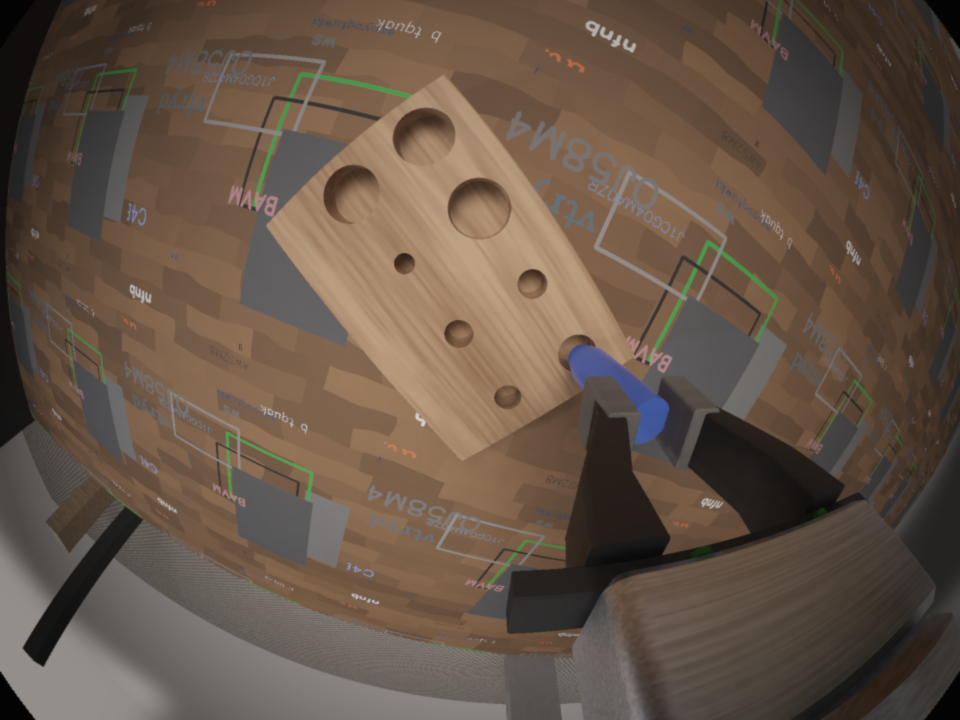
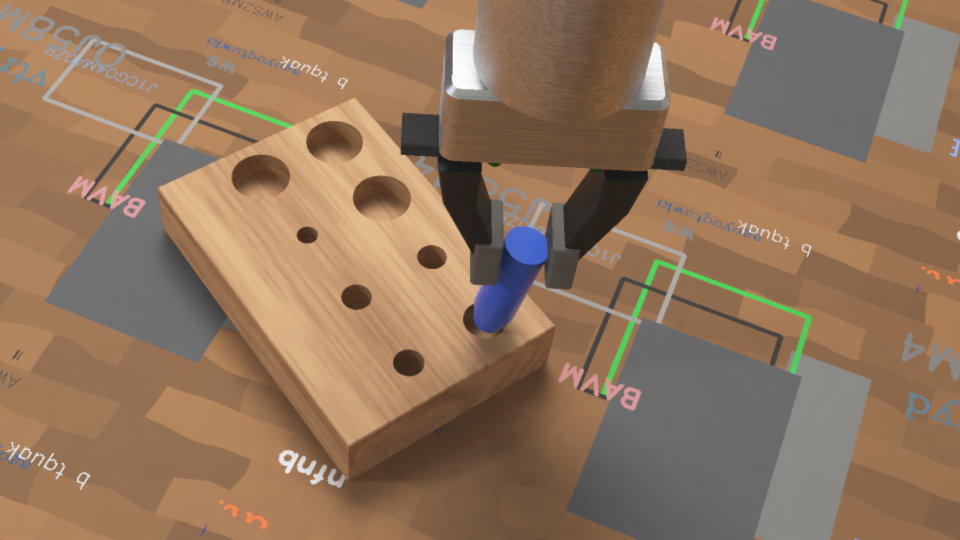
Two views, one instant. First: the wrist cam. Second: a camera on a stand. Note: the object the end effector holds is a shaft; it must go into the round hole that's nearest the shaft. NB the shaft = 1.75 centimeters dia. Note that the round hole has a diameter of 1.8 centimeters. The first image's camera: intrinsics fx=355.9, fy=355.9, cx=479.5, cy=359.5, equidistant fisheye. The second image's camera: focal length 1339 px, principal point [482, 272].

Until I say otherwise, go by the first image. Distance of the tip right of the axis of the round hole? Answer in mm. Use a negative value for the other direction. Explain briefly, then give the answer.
Tip at [580, 356], round hole at [577, 353]
Gap along the axis ≈ 1.3 mm
Pushed straight in, it lands at [579, 355]
Its miss has a component of 2.2 px right
Scale that way ≈ 2.13 px/mm
Offset = 2.2 / 2.13 = 1.0 mm
Final answer: 1.0
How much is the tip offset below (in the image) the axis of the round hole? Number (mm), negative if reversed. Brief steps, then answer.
Tip at [580, 356], round hole at [577, 353]
Gap along the axis ≈ 1.3 mm
Pushed straight in, it lands at [579, 355]
Its miss has a component of 2.2 px down in the image
Scale that way ≈ 2.1 px/mm
Offset = 2.2 / 2.1 = 1.0 mm
Final answer: 1.0
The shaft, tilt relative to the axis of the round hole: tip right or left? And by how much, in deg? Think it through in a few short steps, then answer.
Tip at [580, 356]
50 mm back along its center line: [641, 415]
If it were straight, that would be at [618, 415]
The difference has a component of 25.1 px right
At about 2.72 px/mm, that's 25.1 / 2.72 = 9.2 mm
Its tail end leans asin(9.2 / 50) = 11° that way, so its tip points left
Final answer: 11° left
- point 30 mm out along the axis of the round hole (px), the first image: [597, 383]
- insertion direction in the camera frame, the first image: [0.00, -0.38, 0.92]
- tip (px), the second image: [487, 320]
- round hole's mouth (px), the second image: [484, 319]
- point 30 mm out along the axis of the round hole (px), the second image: [491, 277]
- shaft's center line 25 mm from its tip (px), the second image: [505, 287]
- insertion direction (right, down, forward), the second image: [-0.09, 0.58, 0.81]
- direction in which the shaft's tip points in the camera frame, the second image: [-0.27, 0.55, 0.79]
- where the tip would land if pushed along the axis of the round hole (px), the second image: [487, 322]
